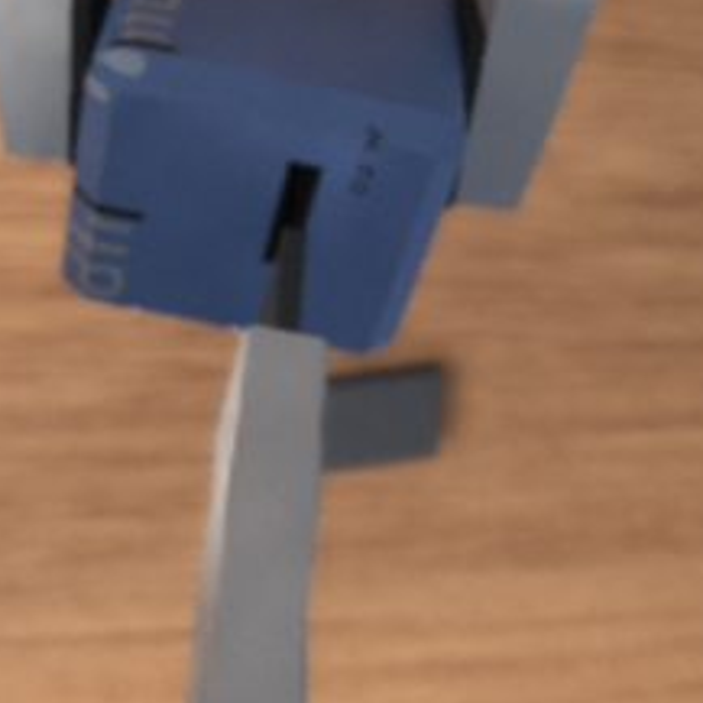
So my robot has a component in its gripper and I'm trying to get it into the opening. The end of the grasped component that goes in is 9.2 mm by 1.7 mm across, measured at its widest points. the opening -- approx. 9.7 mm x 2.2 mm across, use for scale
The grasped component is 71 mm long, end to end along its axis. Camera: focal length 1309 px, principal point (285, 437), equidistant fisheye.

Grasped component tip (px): (282, 274)
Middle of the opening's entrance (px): (291, 216)
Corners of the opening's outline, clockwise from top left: (291, 163), (319, 169), (291, 265), (264, 260)
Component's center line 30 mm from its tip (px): (248, 619)
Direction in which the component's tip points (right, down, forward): [0.06, -0.74, 0.67]
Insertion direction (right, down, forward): [0.06, -0.74, 0.67]
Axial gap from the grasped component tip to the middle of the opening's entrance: 6.8 mm
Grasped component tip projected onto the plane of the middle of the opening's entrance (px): (288, 216)
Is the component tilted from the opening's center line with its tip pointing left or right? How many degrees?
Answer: 0 degrees
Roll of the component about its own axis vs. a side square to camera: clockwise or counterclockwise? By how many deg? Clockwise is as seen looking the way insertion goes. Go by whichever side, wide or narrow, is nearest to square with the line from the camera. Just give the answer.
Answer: Clockwise, 8 degrees
